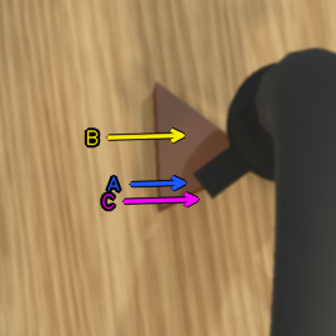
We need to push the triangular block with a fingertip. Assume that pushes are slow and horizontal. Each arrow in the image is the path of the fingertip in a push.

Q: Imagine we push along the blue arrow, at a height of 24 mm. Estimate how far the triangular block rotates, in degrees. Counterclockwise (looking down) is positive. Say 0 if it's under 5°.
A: 27
